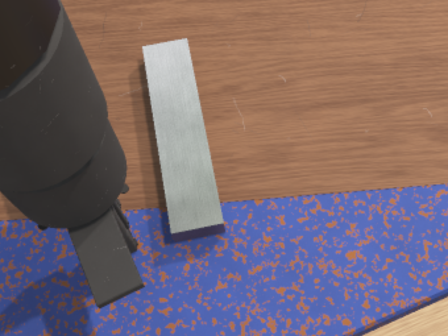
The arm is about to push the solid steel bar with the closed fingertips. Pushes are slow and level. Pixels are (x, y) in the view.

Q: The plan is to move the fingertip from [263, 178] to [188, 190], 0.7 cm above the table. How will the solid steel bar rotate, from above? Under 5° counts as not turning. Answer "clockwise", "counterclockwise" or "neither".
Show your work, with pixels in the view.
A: In the view, it goes mostly left.
The center of mass is at [181, 133].
The push's line passes below the center of mass.
Pushing left, below the center of mass, turns it clockwise.
Answer: clockwise
